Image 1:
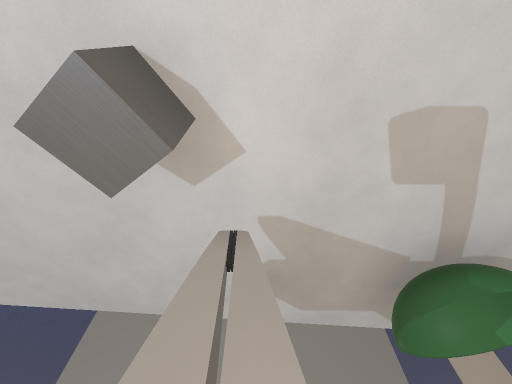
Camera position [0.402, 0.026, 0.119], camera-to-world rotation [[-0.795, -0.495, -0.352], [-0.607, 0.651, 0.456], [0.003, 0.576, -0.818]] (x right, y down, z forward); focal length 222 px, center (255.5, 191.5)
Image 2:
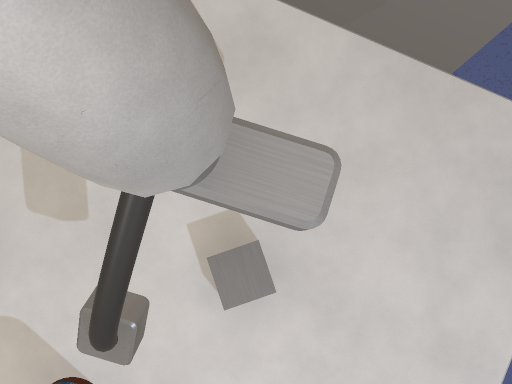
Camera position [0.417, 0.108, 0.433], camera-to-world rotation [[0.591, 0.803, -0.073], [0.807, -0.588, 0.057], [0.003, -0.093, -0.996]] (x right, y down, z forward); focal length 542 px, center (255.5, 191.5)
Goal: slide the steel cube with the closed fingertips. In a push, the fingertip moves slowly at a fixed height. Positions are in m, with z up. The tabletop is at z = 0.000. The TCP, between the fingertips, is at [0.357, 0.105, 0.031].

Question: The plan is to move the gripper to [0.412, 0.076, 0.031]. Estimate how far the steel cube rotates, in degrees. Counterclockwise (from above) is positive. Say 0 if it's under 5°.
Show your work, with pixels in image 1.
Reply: The push goes from [234, 234] to [163, 136].
In image 1, it goes mostly up.
The center of mass is at [122, 121]. Projected to the push's height, it's at [108, 130].
The push's line passes right of the center of mass.
Pushing up, right of the center of mass, turns it counterclockwise.
Answer: 20

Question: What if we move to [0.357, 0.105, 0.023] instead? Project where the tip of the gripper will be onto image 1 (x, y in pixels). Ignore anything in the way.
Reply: [235, 224]
